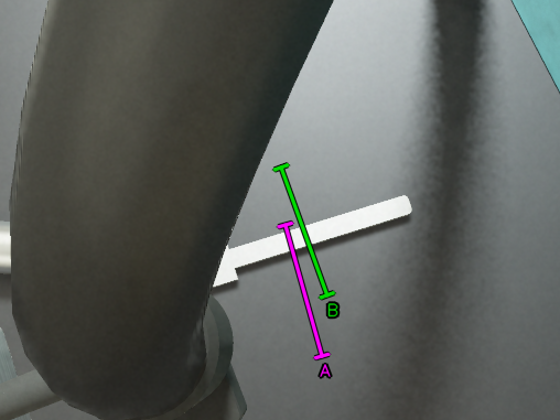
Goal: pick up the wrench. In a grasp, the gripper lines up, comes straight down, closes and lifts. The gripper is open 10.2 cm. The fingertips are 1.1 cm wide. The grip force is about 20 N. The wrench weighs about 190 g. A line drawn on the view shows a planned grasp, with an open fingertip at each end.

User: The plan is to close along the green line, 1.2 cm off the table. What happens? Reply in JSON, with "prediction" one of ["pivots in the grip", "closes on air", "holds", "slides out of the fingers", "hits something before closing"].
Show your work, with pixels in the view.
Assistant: Open fingertips: (281, 167) and (327, 295)
Way in: clear.
Between the pads: nothing. They close 0.3 cm short of it.
Answer: {"prediction": "closes on air"}
